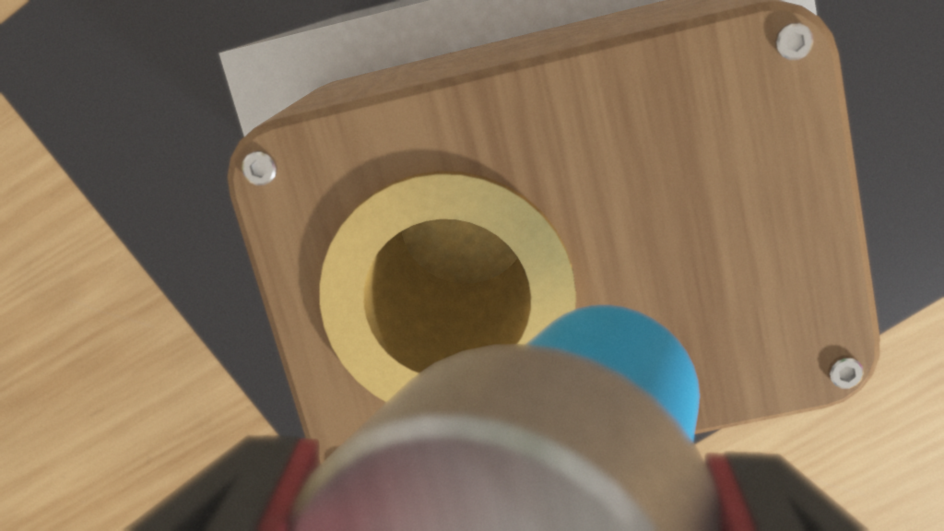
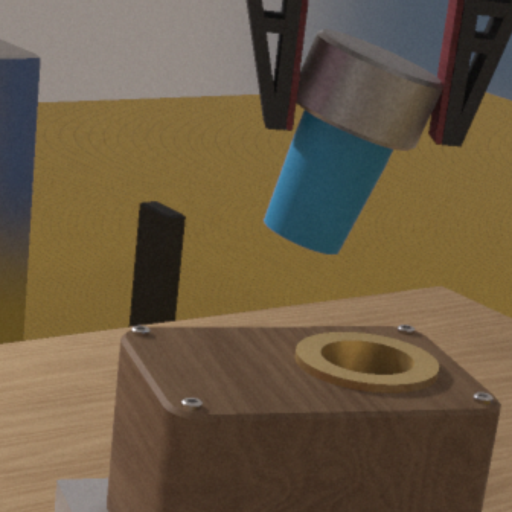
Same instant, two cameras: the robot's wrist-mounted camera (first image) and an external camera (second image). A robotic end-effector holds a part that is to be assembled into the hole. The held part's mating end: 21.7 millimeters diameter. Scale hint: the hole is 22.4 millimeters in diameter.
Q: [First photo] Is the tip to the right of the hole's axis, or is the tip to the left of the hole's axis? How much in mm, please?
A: right, 19.3 mm
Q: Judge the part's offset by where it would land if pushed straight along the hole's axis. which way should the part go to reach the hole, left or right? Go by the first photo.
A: left
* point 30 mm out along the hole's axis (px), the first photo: (426, 390)
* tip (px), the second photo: (301, 235)
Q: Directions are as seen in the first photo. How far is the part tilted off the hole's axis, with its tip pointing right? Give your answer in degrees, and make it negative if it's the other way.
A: 17
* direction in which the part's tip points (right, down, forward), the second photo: [-0.38, 0.86, 0.34]
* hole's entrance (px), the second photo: (367, 357)
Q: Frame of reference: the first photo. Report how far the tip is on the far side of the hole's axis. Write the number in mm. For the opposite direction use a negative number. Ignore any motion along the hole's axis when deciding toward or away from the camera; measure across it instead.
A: 0.3
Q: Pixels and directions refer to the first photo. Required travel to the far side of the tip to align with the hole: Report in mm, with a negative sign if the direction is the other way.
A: -0.3
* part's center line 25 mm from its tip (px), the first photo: (547, 498)
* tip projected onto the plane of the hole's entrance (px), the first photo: (592, 304)
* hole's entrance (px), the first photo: (447, 300)
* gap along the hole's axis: 28.2 mm
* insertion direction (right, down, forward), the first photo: [0.05, -0.28, 0.96]
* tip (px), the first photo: (609, 389)
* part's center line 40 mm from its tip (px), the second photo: (373, 74)
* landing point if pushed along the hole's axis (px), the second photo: (286, 350)
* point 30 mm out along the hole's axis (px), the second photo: (385, 235)
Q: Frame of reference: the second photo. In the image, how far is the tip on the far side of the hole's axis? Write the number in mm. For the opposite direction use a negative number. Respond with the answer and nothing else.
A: -2.9
